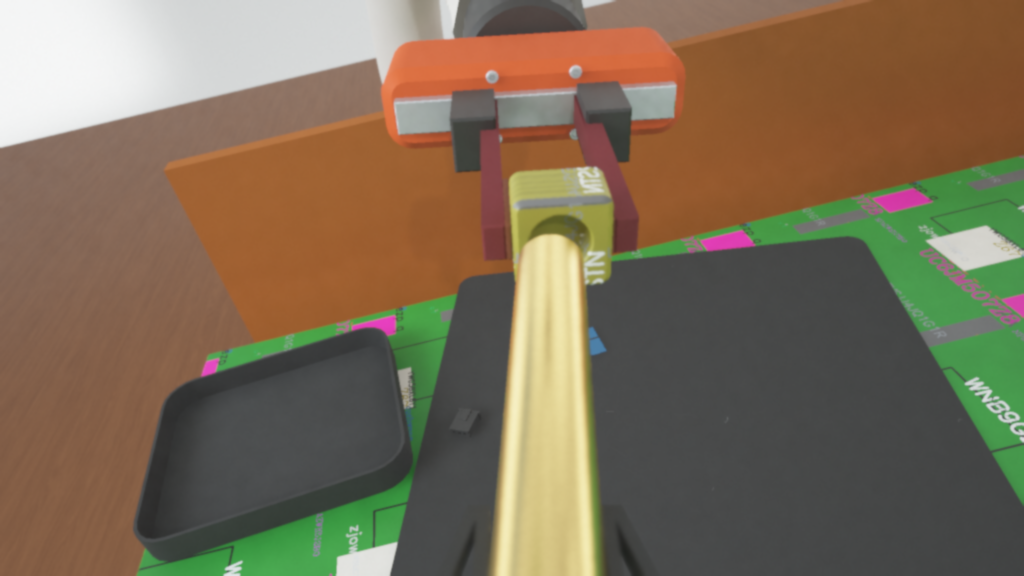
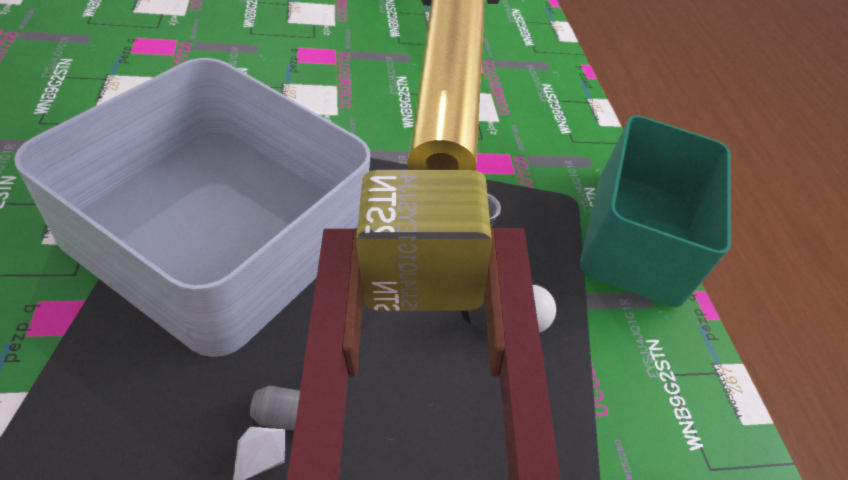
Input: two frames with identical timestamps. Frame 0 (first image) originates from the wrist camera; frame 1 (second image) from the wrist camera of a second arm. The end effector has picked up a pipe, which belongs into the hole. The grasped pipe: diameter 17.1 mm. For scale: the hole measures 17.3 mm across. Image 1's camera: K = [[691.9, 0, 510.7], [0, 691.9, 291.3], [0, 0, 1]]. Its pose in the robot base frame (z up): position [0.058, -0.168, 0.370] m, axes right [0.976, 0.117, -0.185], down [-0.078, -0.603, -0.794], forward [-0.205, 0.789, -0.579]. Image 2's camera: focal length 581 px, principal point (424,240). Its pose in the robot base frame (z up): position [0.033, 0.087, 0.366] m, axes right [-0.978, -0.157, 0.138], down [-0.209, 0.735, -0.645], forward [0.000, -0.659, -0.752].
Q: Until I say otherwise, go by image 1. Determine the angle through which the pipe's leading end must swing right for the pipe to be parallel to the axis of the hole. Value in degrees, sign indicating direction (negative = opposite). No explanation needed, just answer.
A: -5
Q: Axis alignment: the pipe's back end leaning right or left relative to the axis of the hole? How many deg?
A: left, 5°
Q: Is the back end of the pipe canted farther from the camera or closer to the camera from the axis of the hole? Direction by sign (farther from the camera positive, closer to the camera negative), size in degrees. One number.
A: -3
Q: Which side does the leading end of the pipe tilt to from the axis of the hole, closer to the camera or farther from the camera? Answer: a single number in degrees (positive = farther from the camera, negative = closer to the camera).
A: +3
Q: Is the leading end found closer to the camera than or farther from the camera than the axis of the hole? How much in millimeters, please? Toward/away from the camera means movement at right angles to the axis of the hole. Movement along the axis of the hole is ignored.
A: closer, 2 mm
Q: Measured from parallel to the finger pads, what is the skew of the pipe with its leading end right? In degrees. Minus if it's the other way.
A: +3
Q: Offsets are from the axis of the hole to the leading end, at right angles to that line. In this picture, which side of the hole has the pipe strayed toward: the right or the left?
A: It has strayed toward the left.
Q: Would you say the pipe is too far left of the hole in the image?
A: Yes
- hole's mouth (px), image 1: (560,244)
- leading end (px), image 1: (550,264)
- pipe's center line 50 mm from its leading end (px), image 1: (549,390)
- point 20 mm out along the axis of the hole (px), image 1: (568,284)
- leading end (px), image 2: (441,165)
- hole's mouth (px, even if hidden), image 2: (427,207)
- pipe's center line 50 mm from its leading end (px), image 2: (453,44)
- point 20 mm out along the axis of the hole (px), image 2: (426,150)
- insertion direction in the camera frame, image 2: [0.00, 0.77, -0.64]
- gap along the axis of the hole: 13 mm
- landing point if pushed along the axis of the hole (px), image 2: (442,202)
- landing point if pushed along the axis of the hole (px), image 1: (546,239)
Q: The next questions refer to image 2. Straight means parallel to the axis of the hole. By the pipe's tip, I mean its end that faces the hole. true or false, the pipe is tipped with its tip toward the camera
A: false
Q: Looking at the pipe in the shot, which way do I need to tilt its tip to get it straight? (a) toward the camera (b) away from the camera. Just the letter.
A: a
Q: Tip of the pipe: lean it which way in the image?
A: Right
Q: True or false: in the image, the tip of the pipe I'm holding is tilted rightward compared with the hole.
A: False
